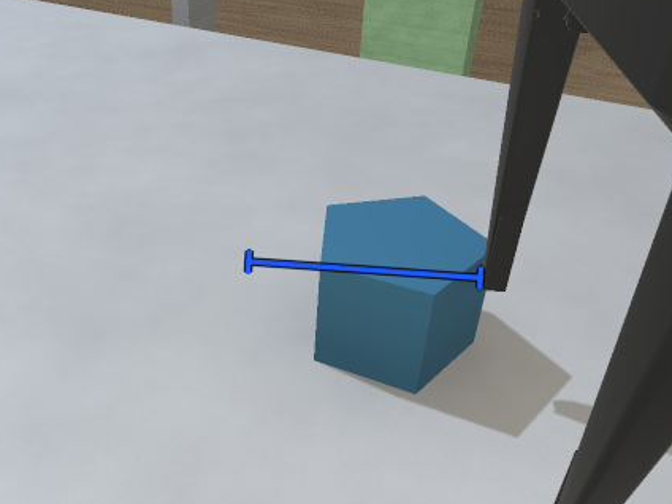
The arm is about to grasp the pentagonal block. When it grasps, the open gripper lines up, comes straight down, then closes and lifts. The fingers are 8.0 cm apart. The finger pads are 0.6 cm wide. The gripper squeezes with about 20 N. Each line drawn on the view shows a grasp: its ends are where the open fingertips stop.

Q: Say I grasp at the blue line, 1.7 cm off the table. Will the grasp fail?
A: No.
